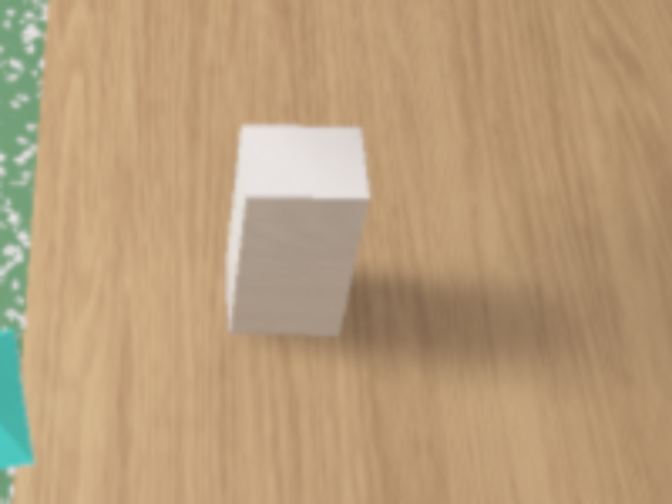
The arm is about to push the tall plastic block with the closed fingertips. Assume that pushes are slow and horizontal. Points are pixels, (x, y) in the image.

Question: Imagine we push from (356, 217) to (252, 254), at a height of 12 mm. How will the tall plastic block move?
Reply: It slides, and turns counterclockwise by about 15° (seen from above).

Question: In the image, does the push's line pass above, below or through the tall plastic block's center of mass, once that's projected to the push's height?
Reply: Above it

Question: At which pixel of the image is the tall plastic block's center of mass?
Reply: (292, 234)

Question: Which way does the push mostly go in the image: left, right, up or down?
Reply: left
